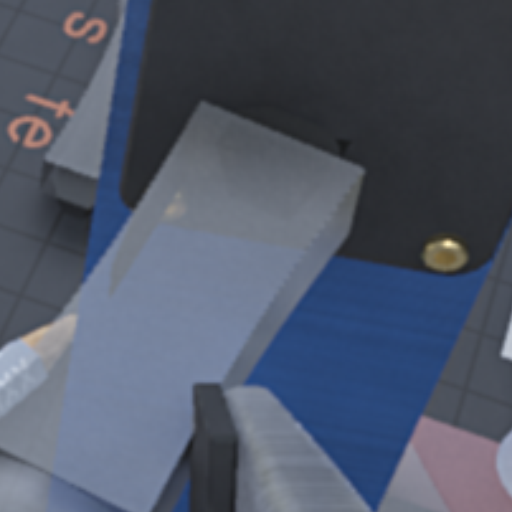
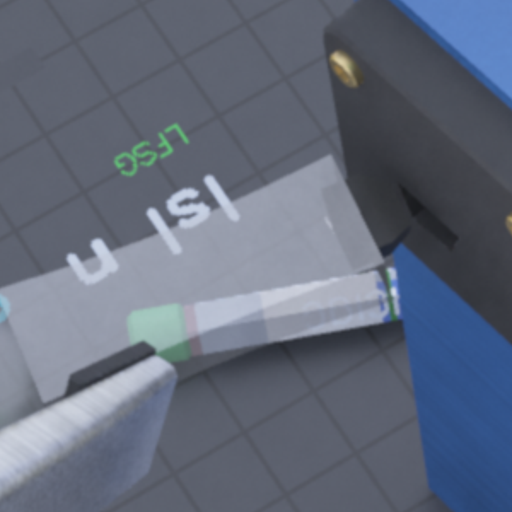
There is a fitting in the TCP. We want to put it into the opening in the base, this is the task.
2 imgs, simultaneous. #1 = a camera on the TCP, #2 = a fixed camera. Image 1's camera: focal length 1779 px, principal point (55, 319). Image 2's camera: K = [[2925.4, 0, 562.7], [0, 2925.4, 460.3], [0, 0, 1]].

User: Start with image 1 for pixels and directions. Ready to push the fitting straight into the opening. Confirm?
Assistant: Not yet. Swing the fitting's tail end 20 deg right and 2 deg away from the camera, pivoting on its leading end. Roll it 4 deg clockwise, as seen from its tail end. Move the fitting 8 mm away from the camera. Then guide it straight in.
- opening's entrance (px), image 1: (292, 154)
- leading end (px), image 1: (298, 132)
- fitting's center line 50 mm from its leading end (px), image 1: (56, 498)
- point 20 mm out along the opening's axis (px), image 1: (275, 303)
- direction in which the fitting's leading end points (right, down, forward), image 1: [0.49, -0.69, 0.53]
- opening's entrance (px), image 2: (429, 222)
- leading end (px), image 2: (401, 211)
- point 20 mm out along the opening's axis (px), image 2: (316, 320)
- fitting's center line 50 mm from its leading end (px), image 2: (33, 362)
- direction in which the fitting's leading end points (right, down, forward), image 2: [0.91, -0.39, 0.14]
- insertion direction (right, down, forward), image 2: [0.71, -0.65, 0.26]
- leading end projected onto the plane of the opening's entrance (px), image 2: (423, 192)
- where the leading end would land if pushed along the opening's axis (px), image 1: (302, 105)
